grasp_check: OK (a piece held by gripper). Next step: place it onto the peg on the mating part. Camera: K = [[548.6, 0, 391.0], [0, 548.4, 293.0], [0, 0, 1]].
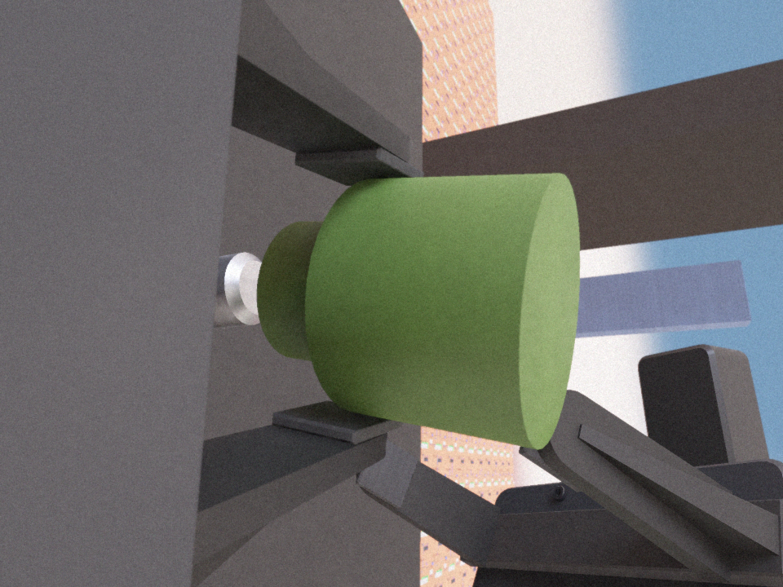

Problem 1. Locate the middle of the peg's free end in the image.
[257, 287]

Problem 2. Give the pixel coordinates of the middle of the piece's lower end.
[302, 290]

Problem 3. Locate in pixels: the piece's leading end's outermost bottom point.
[302, 356]

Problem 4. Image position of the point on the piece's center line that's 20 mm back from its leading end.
[394, 297]

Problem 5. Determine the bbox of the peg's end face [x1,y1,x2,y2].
[239, 260, 273, 314]

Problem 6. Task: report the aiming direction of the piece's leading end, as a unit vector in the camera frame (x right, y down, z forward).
[-0.88, -0.07, 0.47]

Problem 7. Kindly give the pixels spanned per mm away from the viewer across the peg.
2.9

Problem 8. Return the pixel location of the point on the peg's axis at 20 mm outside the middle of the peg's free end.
[339, 276]

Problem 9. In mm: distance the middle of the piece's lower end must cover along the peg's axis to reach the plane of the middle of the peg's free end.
14.4 mm

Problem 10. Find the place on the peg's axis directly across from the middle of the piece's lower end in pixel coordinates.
[315, 279]

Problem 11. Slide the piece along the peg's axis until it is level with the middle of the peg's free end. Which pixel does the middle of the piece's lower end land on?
[242, 297]

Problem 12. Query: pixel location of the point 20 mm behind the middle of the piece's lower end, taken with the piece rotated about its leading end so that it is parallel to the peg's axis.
[397, 277]

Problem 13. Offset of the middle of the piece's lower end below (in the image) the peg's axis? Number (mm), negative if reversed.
1.7

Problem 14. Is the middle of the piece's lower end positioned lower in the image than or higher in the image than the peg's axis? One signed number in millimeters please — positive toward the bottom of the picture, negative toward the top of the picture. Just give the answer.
1.7

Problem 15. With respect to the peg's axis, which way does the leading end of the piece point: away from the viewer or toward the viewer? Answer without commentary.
away

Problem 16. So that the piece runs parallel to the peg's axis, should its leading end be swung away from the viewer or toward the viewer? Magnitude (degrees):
5° toward

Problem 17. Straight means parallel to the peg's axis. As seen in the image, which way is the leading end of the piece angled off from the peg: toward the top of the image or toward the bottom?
top

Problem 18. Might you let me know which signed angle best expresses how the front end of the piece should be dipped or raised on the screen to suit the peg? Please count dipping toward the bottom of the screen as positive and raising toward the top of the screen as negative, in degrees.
+10°

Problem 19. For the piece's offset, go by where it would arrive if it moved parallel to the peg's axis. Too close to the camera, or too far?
Too close.

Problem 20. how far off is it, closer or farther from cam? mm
closer, 5.2 mm

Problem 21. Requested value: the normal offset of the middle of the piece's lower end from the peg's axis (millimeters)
5.5
